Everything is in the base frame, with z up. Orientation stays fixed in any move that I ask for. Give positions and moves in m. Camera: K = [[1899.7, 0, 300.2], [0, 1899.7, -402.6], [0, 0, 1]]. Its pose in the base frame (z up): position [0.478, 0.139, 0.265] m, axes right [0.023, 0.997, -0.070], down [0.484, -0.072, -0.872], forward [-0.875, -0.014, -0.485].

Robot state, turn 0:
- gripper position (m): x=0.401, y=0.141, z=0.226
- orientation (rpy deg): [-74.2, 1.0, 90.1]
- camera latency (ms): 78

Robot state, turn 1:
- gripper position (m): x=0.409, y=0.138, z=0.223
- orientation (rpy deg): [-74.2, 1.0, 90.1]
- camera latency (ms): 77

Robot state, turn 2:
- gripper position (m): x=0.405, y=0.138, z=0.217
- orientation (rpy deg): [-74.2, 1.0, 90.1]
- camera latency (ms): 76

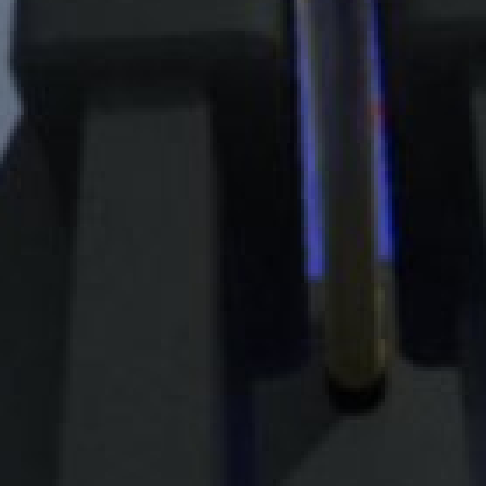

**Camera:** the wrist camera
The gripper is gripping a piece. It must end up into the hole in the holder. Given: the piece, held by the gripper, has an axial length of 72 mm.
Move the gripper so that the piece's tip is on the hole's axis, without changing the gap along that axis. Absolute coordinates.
x=0.406, y=0.138, z=0.217
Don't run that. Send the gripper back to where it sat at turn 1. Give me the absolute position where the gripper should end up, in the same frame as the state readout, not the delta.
x=0.409, y=0.138, z=0.223
